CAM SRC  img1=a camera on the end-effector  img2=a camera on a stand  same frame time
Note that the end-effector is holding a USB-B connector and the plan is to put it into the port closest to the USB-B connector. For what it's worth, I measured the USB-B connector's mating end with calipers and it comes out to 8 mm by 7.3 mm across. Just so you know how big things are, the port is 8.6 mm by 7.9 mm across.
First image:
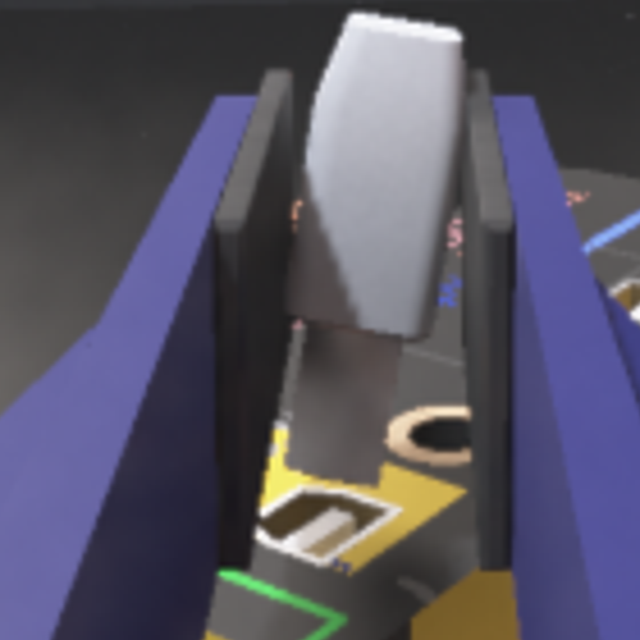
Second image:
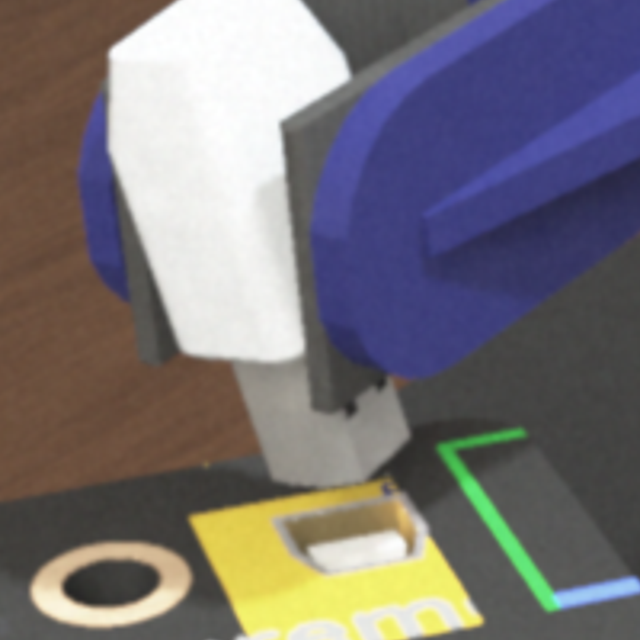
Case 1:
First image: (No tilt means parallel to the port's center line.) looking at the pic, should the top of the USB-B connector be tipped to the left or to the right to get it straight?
left
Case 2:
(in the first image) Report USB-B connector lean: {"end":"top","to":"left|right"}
{"end":"top","to":"right"}
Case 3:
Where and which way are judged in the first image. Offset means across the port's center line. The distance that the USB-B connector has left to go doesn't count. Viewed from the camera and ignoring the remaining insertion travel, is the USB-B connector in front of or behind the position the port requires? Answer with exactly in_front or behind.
in_front
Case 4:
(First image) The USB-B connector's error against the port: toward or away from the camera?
Toward
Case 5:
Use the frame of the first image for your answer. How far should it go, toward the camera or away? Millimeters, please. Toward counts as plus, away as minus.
-1.4 mm
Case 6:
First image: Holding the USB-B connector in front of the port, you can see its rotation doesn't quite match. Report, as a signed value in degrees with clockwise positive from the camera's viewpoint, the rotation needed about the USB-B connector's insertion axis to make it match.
+37 degrees
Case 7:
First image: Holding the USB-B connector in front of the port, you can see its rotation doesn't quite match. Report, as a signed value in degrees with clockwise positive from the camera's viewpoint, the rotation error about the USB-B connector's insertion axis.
-37 degrees
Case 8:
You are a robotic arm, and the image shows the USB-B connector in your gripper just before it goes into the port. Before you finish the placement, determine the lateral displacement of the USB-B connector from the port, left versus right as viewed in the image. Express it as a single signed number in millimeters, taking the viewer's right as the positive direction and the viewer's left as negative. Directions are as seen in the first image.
+1.3 mm
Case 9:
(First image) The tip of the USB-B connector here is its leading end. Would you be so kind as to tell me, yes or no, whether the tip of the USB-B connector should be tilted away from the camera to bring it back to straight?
Yes
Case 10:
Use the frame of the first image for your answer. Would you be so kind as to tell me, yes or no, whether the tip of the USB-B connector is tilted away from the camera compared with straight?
No
